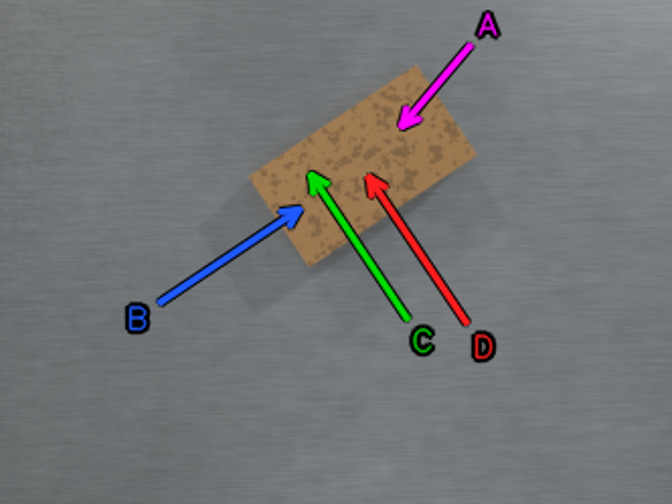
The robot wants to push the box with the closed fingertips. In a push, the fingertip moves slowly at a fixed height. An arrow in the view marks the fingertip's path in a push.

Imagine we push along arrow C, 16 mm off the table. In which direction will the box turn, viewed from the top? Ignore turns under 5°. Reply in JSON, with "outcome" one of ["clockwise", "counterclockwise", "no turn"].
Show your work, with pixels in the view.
The push goes from (407, 318) to (311, 174).
In the view, it goes mostly up.
The center of mass is at (361, 166).
The push's line passes left of the center of mass.
Pushing up, left of the center of mass, turns it clockwise.
Answer: {"outcome": "clockwise"}
